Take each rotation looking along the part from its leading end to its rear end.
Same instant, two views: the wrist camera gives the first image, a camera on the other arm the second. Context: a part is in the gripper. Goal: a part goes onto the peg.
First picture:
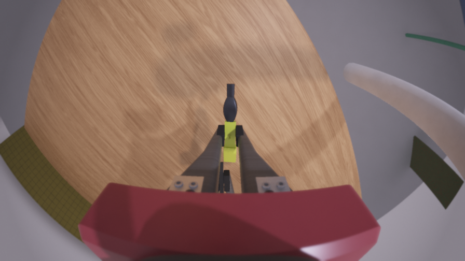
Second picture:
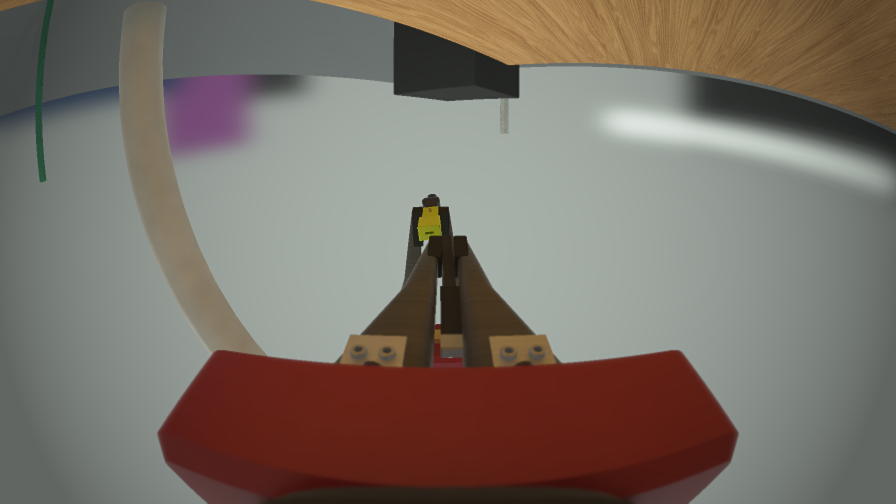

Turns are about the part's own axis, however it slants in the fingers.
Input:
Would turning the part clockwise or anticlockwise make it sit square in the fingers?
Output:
Clockwise
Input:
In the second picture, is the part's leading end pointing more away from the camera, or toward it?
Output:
Toward
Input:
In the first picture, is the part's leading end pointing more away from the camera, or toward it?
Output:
Away
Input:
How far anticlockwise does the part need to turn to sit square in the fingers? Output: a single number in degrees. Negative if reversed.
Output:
-6
